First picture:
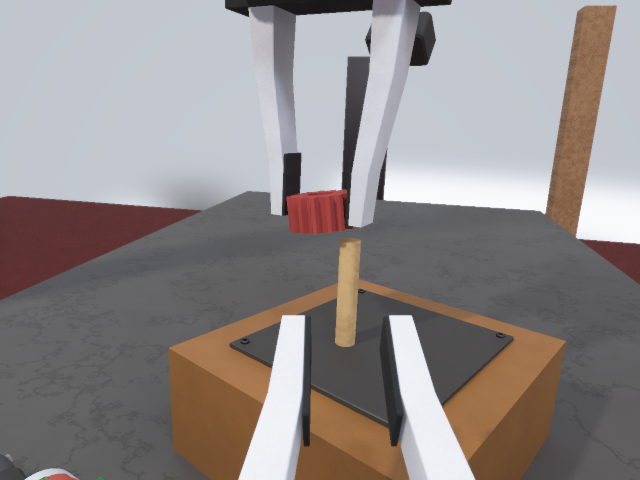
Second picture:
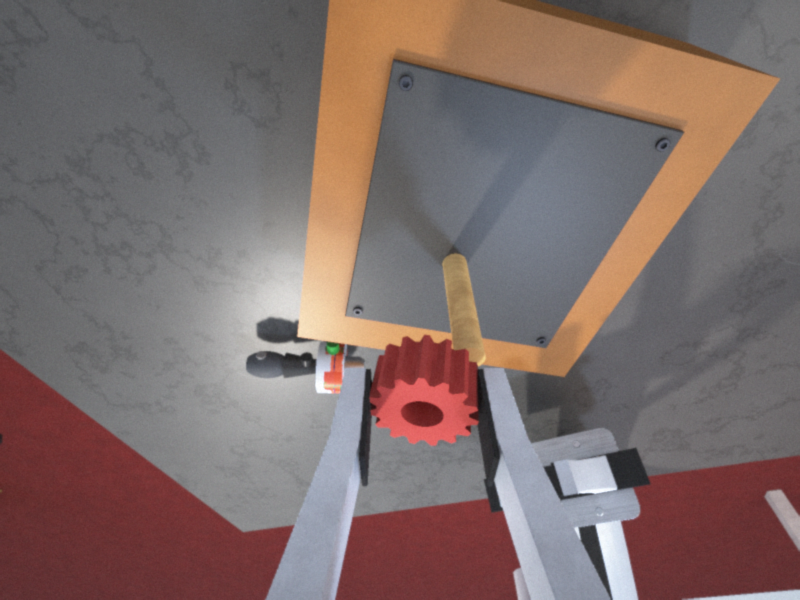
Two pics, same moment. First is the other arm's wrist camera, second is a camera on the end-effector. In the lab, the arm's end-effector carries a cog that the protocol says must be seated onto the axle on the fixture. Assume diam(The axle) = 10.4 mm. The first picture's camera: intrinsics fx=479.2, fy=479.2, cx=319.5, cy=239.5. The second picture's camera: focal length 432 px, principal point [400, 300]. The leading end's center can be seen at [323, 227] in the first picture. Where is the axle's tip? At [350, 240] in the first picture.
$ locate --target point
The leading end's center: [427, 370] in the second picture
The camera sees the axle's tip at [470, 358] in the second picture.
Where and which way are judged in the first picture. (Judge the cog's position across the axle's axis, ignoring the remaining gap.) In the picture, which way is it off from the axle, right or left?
left

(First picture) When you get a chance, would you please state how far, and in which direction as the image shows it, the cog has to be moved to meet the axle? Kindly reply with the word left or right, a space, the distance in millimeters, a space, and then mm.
right 13.7 mm

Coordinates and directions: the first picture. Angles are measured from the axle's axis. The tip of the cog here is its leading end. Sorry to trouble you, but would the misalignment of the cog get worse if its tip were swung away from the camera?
No

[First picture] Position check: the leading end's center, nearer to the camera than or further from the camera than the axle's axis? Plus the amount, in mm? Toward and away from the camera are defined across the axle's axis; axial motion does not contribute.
further, 5.4 mm

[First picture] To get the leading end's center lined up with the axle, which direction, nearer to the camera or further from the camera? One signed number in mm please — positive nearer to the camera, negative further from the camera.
5.4
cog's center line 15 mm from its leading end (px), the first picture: [320, 198]
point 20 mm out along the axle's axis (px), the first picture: [352, 200]
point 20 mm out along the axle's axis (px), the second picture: [478, 408]
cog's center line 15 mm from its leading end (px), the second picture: [422, 408]
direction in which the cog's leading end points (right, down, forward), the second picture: [0.14, -0.64, 0.75]
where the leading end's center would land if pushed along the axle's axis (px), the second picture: [426, 360]
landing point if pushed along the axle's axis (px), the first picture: [323, 236]

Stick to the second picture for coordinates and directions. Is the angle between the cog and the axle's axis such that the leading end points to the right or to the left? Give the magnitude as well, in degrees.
right, 8°

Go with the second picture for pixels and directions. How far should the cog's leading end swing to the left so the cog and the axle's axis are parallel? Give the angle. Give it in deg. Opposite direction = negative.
8
